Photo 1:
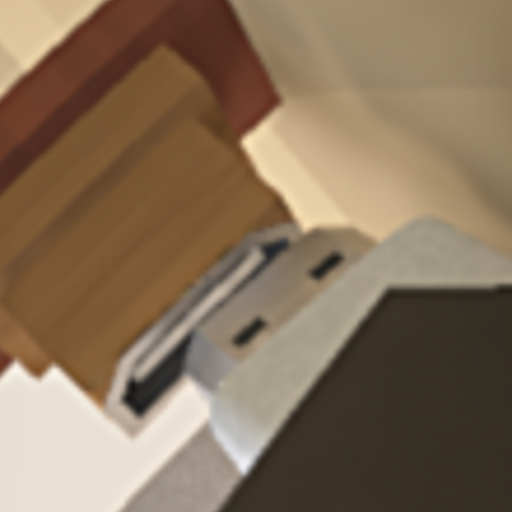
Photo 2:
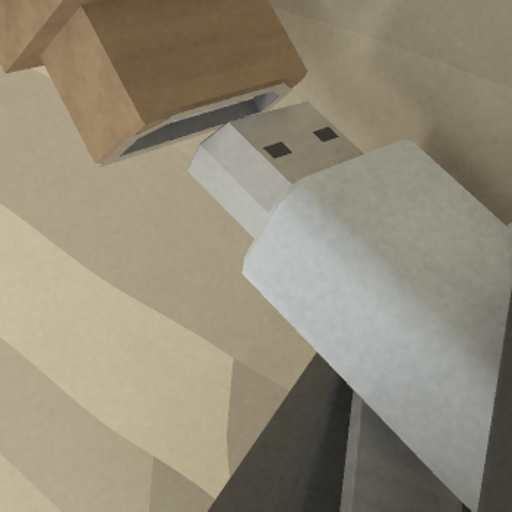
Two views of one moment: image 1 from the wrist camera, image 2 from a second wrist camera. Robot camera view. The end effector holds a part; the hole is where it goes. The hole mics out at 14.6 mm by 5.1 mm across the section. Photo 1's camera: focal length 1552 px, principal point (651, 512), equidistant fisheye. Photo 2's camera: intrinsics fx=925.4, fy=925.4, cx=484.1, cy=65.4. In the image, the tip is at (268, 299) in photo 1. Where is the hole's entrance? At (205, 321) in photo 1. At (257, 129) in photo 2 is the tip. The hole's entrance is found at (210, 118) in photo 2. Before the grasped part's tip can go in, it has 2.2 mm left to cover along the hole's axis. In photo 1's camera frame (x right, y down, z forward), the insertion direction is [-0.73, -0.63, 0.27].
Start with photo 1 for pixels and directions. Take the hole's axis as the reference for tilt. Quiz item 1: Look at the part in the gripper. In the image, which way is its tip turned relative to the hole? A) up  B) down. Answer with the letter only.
B
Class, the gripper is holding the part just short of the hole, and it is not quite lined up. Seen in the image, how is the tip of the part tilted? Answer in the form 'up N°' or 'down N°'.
down 4°
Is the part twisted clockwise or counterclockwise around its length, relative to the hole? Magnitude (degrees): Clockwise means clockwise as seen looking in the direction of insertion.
6° clockwise
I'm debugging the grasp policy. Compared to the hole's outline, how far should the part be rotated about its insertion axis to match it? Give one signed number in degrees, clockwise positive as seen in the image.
-6°
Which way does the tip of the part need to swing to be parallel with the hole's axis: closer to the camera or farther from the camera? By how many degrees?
21° closer
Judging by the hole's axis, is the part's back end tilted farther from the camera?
no
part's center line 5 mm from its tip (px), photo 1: (310, 329)
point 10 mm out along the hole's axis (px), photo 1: (307, 418)
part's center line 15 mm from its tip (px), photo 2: (381, 249)
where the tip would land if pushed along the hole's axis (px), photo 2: (245, 107)
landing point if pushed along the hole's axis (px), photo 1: (247, 280)
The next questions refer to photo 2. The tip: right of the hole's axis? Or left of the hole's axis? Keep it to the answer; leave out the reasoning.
right
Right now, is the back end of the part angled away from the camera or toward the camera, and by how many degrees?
Toward the camera, 15 degrees
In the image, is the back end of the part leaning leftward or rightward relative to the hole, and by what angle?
Rightward, 15°
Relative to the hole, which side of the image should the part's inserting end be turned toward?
Right
